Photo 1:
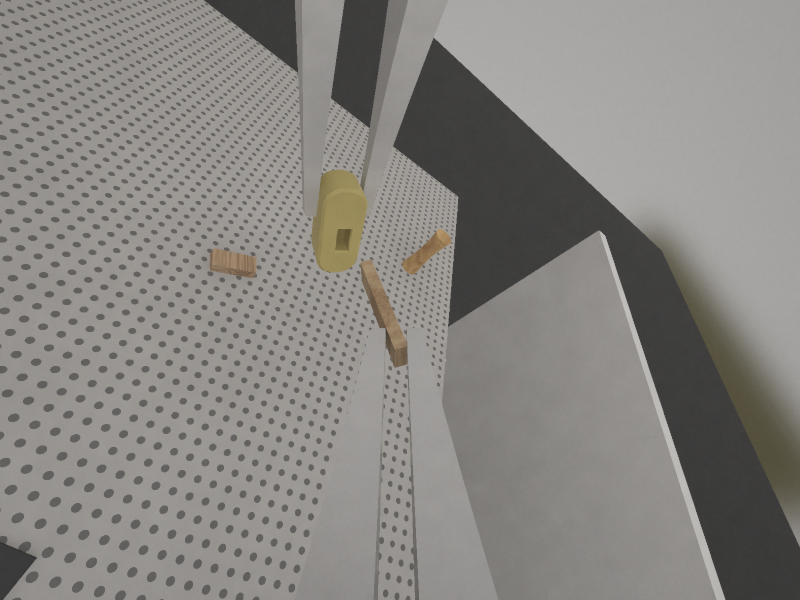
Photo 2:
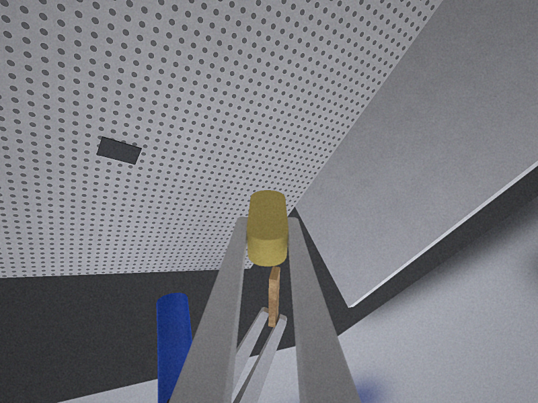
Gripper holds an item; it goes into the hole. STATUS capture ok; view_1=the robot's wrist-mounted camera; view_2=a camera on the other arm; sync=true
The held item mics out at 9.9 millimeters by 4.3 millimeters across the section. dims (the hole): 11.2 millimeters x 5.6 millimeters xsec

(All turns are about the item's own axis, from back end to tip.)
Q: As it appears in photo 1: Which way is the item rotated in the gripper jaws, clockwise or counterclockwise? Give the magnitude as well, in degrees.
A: clockwise, 1°
